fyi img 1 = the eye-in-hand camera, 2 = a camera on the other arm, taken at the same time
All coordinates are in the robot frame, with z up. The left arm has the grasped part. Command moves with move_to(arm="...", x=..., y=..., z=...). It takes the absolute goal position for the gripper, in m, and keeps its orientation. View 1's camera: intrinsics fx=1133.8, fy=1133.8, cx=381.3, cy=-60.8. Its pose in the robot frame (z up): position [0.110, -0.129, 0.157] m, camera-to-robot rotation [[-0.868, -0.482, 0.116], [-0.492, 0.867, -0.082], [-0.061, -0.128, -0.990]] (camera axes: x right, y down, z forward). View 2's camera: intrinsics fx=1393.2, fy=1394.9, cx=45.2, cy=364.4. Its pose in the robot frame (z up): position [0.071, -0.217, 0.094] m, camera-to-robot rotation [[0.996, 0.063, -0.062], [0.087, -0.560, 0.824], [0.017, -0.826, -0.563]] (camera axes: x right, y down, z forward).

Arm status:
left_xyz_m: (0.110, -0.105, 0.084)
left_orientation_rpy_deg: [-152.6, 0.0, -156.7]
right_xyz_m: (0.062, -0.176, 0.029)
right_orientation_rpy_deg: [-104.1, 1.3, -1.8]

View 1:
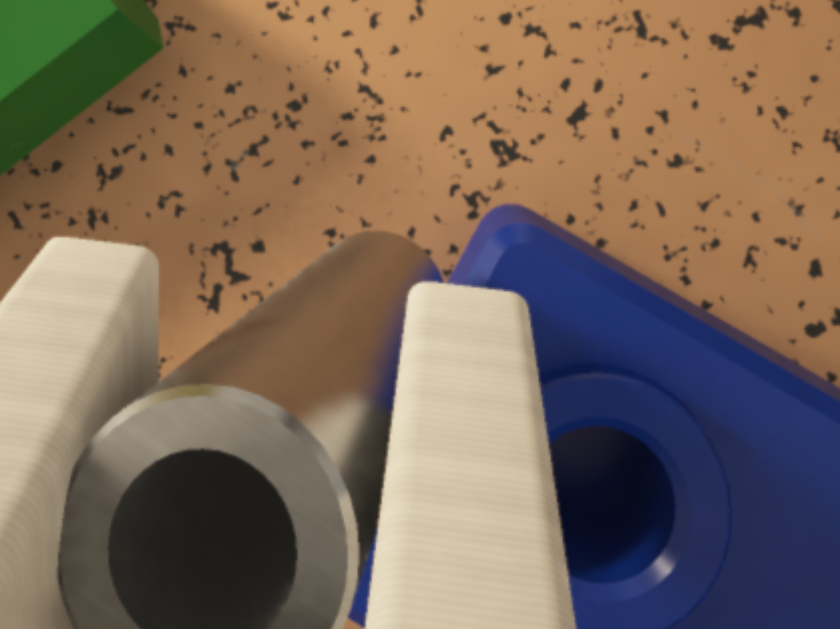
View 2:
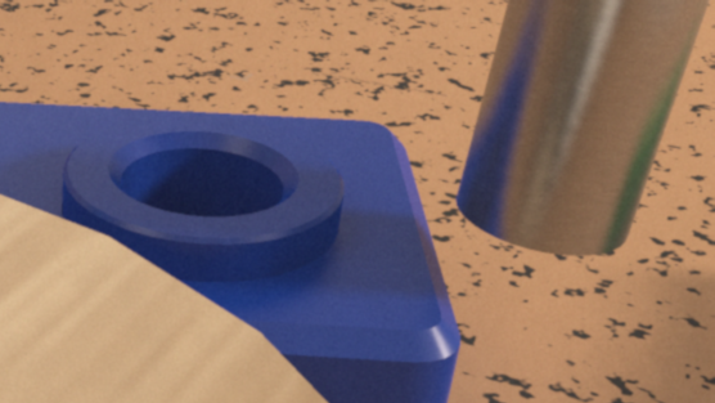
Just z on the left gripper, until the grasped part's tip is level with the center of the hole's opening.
move_to(arm="left", x=0.110, y=-0.105, z=0.083)
